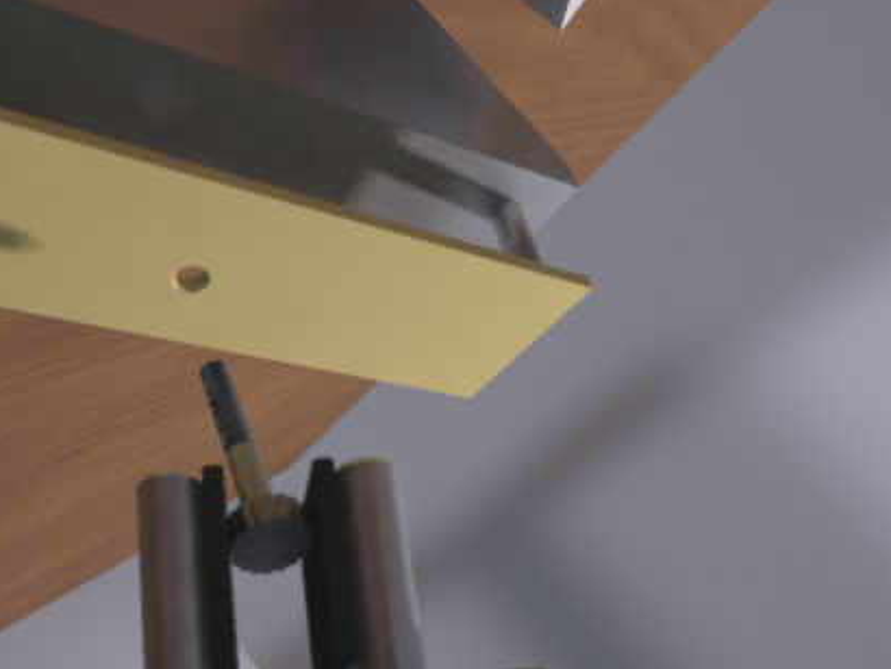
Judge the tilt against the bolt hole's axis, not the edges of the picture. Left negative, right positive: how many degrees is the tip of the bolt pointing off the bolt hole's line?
-6°
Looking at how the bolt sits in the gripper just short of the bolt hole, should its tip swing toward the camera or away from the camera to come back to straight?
Its tip should swing 14° toward the camera.
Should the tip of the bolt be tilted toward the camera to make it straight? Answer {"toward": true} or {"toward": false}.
{"toward": true}
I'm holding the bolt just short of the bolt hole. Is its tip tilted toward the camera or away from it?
Away from the camera.
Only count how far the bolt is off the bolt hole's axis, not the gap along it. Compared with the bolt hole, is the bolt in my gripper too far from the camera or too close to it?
It's too far from the camera.
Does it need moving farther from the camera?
No.
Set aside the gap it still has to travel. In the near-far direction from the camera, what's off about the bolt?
It's too far from the camera.
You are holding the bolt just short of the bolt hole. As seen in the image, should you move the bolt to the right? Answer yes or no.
No
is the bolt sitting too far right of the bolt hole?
yes
